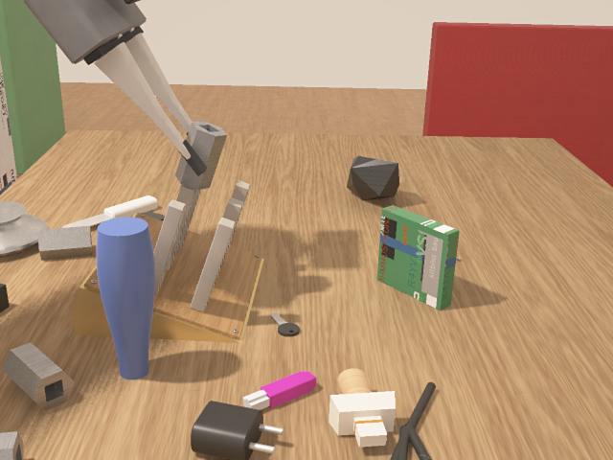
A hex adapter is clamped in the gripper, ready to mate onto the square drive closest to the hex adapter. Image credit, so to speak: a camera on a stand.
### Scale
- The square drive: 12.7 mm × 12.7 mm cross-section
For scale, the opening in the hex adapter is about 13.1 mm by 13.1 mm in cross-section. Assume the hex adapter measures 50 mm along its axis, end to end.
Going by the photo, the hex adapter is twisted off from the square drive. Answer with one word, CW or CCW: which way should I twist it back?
CCW
